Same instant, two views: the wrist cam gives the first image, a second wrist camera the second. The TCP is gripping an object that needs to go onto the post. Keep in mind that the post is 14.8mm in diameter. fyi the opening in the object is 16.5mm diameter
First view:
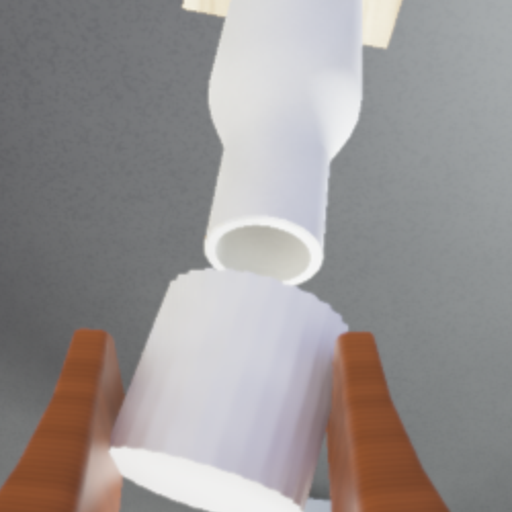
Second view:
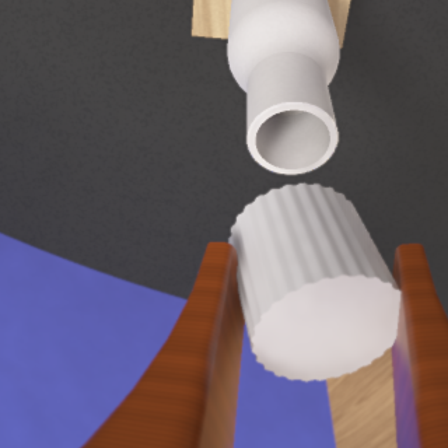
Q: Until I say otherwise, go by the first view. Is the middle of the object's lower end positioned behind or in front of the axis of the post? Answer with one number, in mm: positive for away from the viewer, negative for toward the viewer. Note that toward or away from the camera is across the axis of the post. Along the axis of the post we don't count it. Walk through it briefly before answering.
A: The first view: leading end at x=257, y=318, post at x=262, y=255
The second view: leading end at x=295, y=237, post at x=292, y=140
Let g be the gap along the axis, d the offset away from the first view's camera, and s the offset to the right in the first view
s ≈ 0.4 mm
In the first view it looks 6.9 mm out along the axis: 0.8 g + 0.61 d = 6.9
In the second view it looks 14.7 mm out along the axis: 0.61 g - 0.79 d - 0.09 s = 14.7
Solving: g = 14.4 mm, d = -7.5 mm
=> -7.5
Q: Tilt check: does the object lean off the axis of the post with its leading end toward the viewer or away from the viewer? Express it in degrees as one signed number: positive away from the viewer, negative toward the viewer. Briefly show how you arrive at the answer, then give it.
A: Leading end at x=257, y=318
10 mm back along its center line: x=230, y=401
If it were straight, that would be at x=245, y=399
The difference has a component of 5.6 px away from the viewer
At about 4.35 px/mm, that's 5.6 / 4.35 = 1.3 mm
Its back end leans asin(1.3 / 10) = 7° that way, so its leading end points toward the viewer
=> -7
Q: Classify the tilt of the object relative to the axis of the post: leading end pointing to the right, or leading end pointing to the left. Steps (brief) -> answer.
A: Leading end at x=257, y=318
10 mm back along its center line: x=230, y=401
If it were straight, that would be at x=245, y=399
The difference has a component of 14.7 px to the left
At about 10.04 px/mm, that's 14.7 / 10.04 = 1.5 mm
Its back end leans asin(1.5 / 10) = 9° that way, so its leading end points to the right
=> right
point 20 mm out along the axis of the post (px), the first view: x=242, y=394
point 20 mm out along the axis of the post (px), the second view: x=302, y=228
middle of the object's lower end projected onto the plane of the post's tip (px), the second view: x=289, y=176
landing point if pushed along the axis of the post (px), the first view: x=271, y=217
